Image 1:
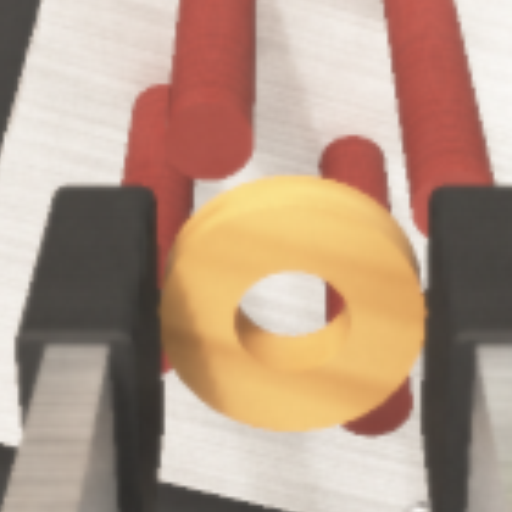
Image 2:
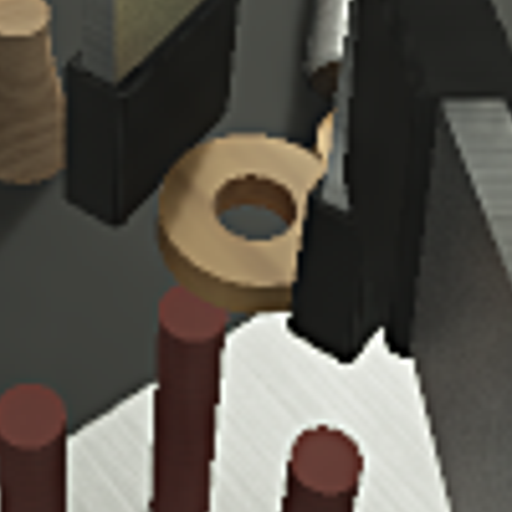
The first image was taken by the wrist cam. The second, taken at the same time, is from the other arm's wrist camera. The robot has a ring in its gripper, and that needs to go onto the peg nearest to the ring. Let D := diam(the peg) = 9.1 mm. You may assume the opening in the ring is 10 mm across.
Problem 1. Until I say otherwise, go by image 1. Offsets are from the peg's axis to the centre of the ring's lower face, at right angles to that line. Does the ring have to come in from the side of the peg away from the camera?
Yes
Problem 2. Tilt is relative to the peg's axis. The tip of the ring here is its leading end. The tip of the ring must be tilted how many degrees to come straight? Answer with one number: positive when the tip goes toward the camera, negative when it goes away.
+3°
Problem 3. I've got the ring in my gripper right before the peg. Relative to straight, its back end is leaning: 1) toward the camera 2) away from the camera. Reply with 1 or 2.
1
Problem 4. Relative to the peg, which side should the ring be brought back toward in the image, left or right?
Left
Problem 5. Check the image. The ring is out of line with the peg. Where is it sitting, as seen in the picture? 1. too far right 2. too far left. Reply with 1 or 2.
1
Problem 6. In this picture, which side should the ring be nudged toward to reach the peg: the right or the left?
It should be nudged toward the left.
